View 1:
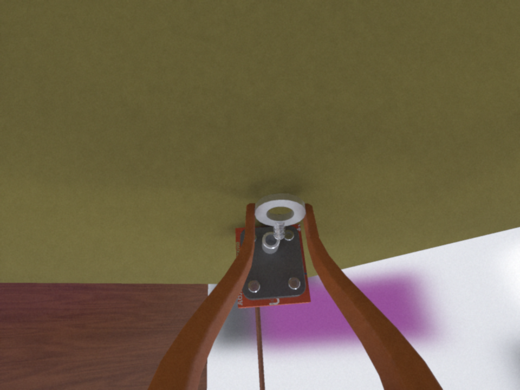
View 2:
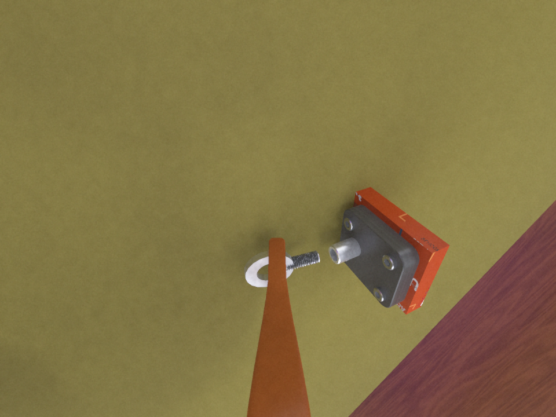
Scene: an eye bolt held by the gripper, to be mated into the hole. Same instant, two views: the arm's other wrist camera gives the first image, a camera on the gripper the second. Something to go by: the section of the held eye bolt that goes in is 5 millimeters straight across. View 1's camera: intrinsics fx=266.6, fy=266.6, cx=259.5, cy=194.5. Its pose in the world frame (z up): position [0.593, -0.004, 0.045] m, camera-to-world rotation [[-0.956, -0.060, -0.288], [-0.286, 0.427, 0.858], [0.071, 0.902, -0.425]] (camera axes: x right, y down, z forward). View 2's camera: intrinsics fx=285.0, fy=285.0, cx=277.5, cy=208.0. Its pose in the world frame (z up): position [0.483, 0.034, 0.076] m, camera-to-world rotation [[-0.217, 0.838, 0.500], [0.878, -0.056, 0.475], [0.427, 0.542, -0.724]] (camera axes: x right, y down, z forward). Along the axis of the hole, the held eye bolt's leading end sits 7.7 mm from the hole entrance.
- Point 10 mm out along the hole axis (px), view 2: (312, 263)
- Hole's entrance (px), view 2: (333, 255)
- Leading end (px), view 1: (279, 234)
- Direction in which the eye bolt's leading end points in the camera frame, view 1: [0.04, 0.58, 0.81]

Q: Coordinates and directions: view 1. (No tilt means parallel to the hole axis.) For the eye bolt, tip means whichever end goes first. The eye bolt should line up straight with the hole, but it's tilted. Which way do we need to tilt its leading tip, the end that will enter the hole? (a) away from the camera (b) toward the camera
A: a

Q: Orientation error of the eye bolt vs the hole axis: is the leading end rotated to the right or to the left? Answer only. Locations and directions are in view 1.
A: Right

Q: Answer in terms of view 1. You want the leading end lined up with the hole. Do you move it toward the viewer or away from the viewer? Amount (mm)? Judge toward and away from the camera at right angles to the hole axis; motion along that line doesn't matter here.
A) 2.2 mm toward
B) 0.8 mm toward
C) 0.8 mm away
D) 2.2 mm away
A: B

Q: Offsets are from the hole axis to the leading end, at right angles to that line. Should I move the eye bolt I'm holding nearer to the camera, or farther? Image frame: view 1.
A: I should move it nearer.

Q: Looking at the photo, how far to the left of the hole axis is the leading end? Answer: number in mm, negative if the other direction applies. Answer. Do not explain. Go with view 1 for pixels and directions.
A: -3.0
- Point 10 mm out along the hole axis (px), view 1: (272, 233)
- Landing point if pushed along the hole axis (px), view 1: (277, 239)
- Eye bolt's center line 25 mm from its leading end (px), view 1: (280, 202)
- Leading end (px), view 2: (317, 256)
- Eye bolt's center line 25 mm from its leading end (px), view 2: (254, 272)
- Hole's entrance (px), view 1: (271, 239)
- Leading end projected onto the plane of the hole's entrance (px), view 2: (334, 249)
